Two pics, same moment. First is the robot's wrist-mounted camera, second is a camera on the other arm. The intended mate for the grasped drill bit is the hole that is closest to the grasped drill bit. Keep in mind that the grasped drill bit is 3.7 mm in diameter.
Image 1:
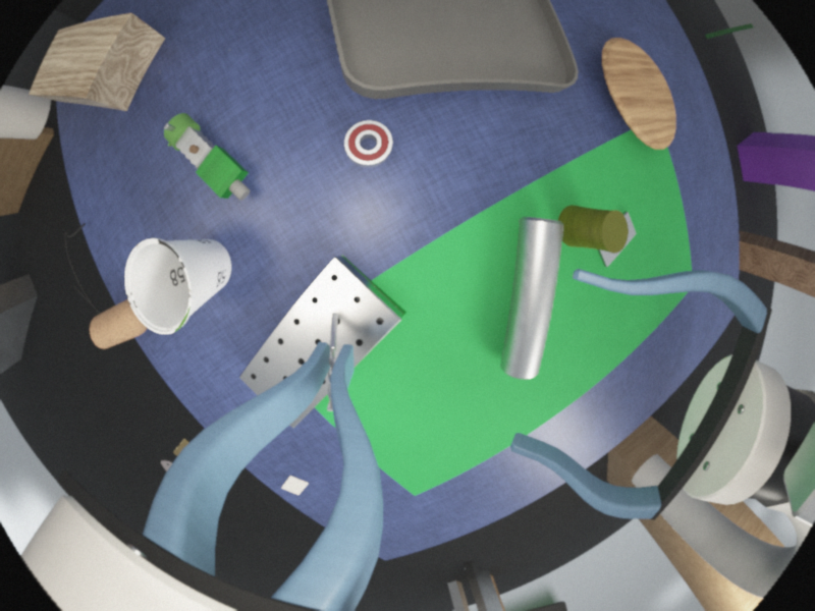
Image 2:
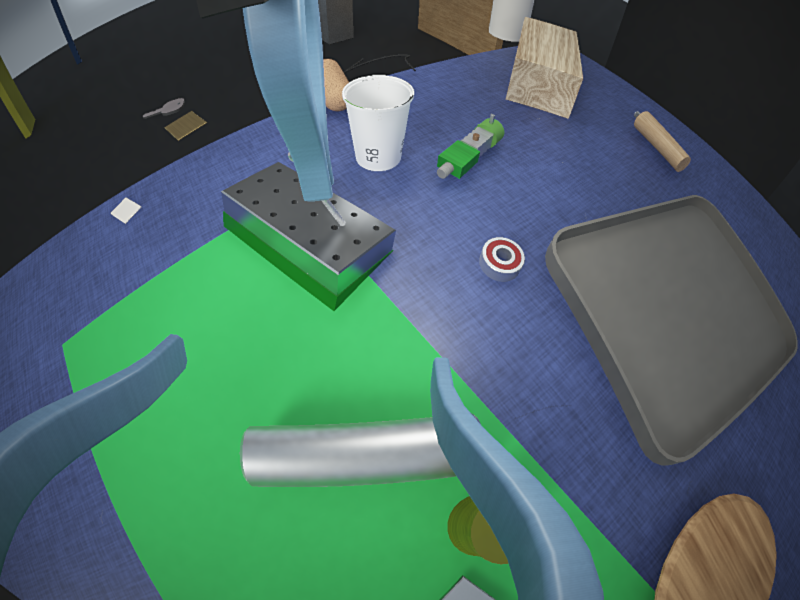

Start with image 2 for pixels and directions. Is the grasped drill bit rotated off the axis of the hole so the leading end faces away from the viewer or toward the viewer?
away

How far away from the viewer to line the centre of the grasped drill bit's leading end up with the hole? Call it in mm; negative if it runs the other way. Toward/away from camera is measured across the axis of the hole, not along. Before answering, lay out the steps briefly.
Image 2: leading end at [343, 223], hole at [334, 227]
Image 1: leading end at [334, 314], hole at [336, 321]
Let g be the gap along the axis, d the offset away from image 2's camera, and s the offset to the right in image 2
s ≈ 4.9 mm
In image 2 it looks 2.4 mm out along the axis: 0.76 g + 0.65 d - 0.01 s = 2.4
In image 1 it looks -3.9 mm across the axis (down is positive): -0.68 d - 0.73 s = -3.9
Solving: g = 2.8 mm, d = 0.5 mm
Answer: -0.5

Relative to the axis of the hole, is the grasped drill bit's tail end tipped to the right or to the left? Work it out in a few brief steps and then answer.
Leading end at [343, 223]
50 mm back along its center line: [301, 168]
If it were straight, that would be at [349, 149]
The difference has a component of 46.7 px to the left
At about 2.0 px/mm, that's 46.7 / 2.0 = 23.4 mm
Its tail end leans asin(23.4 / 50) = 28° that way, so its leading end points to the right
Answer: left
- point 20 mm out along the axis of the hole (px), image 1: [326, 330]
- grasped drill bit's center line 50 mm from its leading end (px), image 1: [331, 388]
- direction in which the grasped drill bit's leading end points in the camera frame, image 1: [-0.16, -0.61, 0.78]
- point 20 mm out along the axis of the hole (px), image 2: [336, 200]
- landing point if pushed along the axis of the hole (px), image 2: [342, 227]
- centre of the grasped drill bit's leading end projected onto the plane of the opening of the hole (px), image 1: [336, 313]

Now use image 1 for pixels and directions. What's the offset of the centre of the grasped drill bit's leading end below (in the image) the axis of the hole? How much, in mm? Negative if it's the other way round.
-4.9
